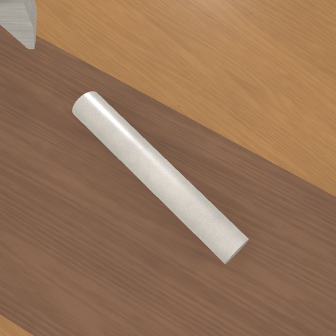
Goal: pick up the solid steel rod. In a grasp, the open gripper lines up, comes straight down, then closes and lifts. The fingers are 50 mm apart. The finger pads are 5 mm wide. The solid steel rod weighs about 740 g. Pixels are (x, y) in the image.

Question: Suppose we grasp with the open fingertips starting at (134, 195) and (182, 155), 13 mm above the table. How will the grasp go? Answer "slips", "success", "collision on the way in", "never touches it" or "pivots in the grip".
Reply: success
